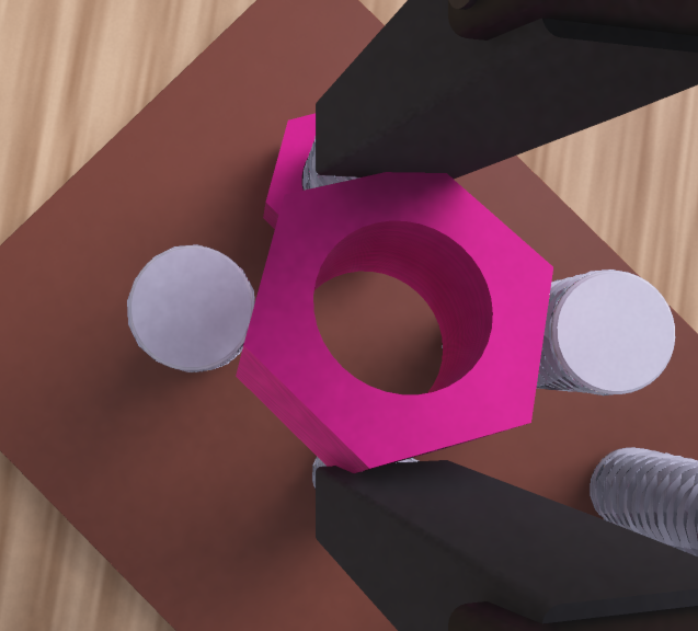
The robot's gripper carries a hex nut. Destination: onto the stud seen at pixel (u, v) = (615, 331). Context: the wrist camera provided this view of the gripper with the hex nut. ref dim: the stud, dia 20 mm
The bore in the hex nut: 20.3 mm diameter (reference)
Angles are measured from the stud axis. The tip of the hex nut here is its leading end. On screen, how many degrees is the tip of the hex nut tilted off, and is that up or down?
12°, down
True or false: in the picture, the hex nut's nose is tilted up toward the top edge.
False
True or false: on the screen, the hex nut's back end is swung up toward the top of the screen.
True
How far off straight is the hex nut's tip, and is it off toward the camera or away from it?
4°, toward the camera
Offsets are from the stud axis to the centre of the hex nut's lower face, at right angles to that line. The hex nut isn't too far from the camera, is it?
No, it isn't.
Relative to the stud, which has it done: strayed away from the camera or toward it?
toward
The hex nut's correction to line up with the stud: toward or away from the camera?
Away
